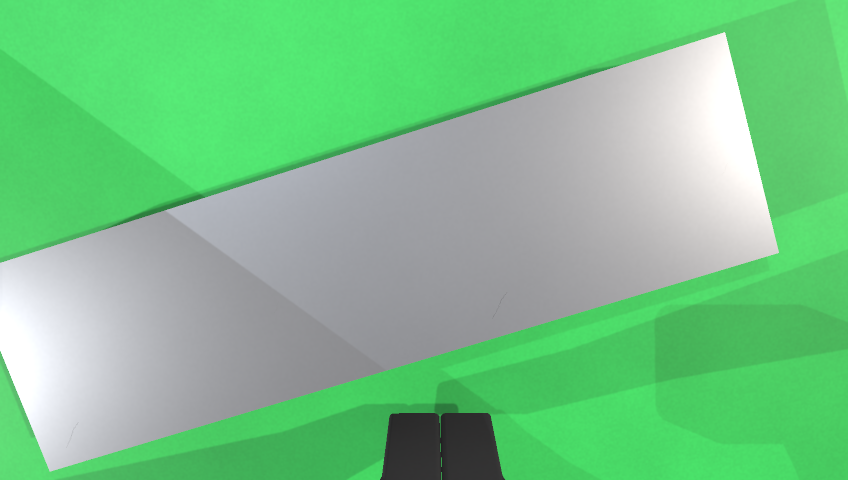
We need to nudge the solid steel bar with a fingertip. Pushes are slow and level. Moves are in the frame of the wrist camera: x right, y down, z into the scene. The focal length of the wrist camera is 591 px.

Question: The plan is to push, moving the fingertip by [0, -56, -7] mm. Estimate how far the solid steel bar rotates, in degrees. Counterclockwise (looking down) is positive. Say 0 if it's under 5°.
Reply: 21
